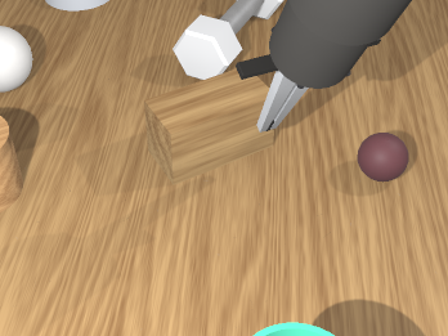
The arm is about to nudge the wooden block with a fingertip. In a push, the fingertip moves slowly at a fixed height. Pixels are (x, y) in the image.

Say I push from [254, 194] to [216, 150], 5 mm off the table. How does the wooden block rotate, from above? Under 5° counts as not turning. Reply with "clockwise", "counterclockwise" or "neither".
neither
